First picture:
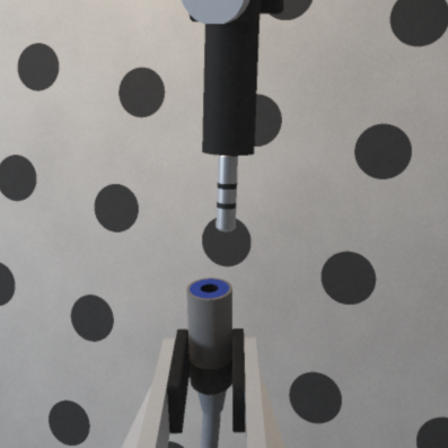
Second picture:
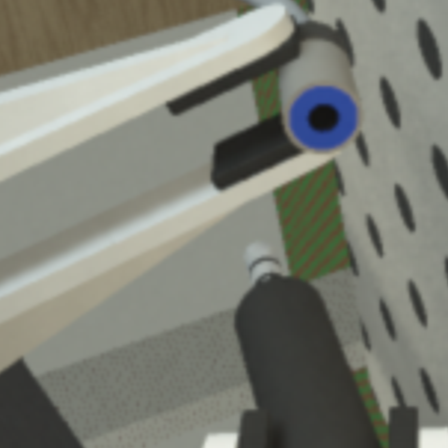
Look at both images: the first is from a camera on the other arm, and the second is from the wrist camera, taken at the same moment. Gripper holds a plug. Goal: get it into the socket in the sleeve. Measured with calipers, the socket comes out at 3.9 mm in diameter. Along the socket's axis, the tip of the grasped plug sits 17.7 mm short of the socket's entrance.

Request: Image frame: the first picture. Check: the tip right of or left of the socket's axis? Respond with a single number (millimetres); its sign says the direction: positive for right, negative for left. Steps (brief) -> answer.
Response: Tip at [225, 229], socket at [209, 288]
Gap along the axis ≈ 17.7 mm
Pushed straight in, it lands at [227, 317]
Its miss has a component of 17.0 px right
Scale that way ≈ 5.01 px/mm
Offset = 17.0 / 5.01 = 3.4 mm
=> +3.4
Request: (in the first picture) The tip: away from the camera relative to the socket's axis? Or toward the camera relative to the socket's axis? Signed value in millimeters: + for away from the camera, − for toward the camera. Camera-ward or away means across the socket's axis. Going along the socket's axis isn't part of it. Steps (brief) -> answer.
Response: The first picture: tip at [225, 229], socket at [209, 288]
The second picture: tip at [259, 253], socket at [323, 117]
Let g be the gap along the axis, d the offset away from the first picture's camera, and s the offset to the right in the first picture
s ≈ 3.4 mm
In the first picture it looks 10.2 mm out along the axis: 0.88 g + 0.48 d - 0.01 s = 10.2
In the second picture it looks -9.7 mm across the axis (right is positive): 0.95 d + 0.32 s = -9.7
Solving: g = 17.8 mm, d = -11.4 mm
=> -11.4
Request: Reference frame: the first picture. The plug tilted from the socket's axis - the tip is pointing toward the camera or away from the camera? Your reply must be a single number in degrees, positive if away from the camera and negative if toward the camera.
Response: -6
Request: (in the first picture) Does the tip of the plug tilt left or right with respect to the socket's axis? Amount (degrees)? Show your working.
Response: Tip at [225, 229]
30 mm back along its center line: [231, 59]
If it were straight, that would be at [223, 59]
The difference has a component of 8.4 px right
At about 5.99 px/mm, that's 8.4 / 5.99 = 1.4 mm
Its tail end leans asin(1.4 / 30) = 3° that way, so its tip points left
=> left, 3 degrees
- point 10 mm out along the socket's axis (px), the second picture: [330, 151]
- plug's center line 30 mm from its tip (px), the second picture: [310, 406]
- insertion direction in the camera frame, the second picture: [-0.14, -0.34, 0.93]
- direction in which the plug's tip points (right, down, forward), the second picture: [-0.26, -0.32, 0.91]
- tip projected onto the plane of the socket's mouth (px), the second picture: [254, 184]
